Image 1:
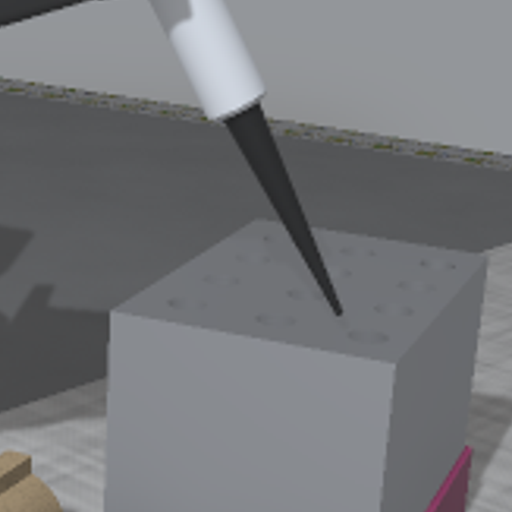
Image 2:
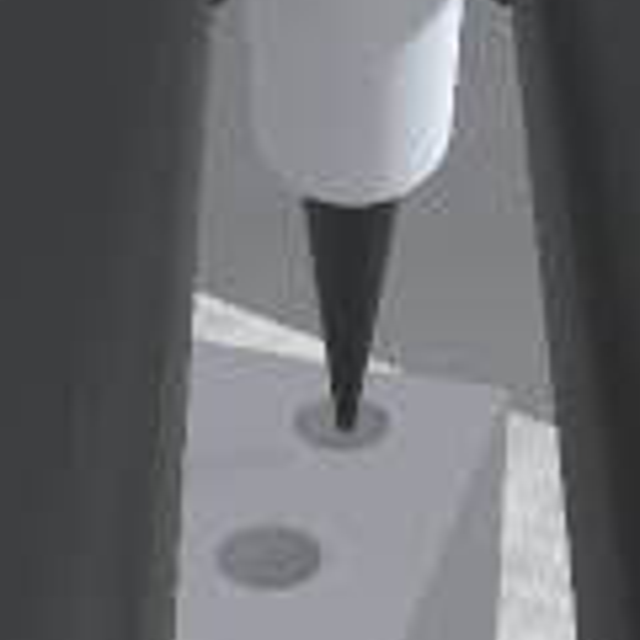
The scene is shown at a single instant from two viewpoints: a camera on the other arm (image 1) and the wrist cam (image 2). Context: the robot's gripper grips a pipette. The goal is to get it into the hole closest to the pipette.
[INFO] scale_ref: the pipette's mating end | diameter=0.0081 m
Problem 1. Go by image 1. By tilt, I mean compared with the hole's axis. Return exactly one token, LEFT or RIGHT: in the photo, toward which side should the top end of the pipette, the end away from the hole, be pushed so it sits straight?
RIGHT
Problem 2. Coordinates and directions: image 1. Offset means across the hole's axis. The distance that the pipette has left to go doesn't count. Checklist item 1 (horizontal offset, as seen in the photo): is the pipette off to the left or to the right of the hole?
Left
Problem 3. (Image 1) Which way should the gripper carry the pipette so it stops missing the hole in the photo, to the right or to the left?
It should carry it to the right.
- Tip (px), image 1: [340, 314]
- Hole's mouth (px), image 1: [368, 336]
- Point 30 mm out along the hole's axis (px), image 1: [382, 193]
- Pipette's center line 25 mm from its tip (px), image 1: [287, 206]
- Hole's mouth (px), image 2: [341, 423]
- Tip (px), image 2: [345, 422]
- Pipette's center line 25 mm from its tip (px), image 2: [349, 284]
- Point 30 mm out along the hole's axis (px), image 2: [341, 127]
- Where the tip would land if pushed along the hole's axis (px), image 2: [345, 463]
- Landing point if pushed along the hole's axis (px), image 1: [338, 334]
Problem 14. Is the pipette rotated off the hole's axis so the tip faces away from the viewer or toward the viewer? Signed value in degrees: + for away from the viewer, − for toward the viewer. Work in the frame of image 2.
30
